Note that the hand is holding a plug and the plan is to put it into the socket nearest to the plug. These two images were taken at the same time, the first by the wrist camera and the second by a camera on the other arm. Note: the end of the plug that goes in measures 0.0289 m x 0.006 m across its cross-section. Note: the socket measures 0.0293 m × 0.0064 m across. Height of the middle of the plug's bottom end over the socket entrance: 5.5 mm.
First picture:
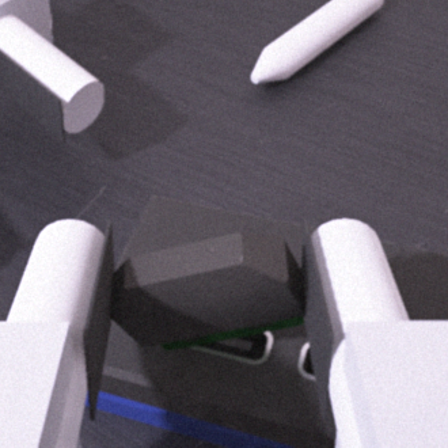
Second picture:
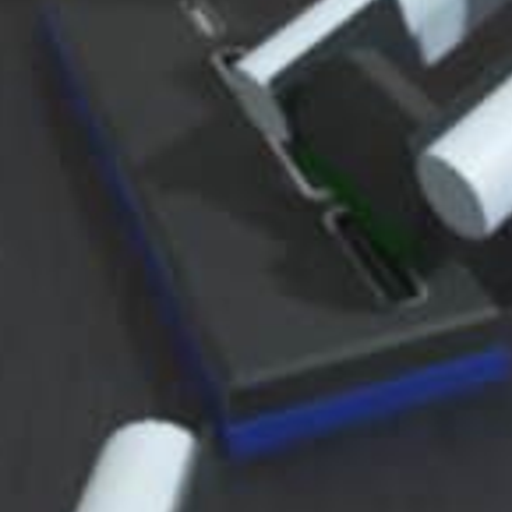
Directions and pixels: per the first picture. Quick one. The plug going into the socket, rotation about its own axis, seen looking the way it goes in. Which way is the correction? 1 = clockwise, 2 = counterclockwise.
1
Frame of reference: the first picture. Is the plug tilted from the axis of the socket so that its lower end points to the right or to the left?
right
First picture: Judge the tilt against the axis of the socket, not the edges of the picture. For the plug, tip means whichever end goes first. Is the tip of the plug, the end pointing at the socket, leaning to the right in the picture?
Yes
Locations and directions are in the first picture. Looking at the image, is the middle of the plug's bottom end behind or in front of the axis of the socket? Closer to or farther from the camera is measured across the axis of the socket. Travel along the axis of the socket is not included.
in front
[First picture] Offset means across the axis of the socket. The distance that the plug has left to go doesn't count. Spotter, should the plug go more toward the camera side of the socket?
No
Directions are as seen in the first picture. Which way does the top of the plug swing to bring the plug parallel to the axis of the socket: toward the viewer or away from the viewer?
away
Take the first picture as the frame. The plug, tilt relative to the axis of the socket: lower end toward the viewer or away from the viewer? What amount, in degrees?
away, 6 degrees
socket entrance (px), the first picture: (194, 330)
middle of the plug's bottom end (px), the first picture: (232, 324)
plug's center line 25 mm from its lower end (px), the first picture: (183, 262)
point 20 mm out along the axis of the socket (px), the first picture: (185, 267)
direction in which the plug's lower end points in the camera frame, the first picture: [0.36, 0.60, 0.71]
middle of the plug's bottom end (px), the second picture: (356, 204)
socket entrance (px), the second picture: (374, 253)
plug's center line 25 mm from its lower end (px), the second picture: (397, 89)
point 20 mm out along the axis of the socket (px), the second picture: (372, 153)
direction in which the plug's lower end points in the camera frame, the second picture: [-0.29, 0.69, 0.66]
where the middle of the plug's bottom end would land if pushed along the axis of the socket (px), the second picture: (356, 229)
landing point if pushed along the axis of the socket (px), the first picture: (234, 340)
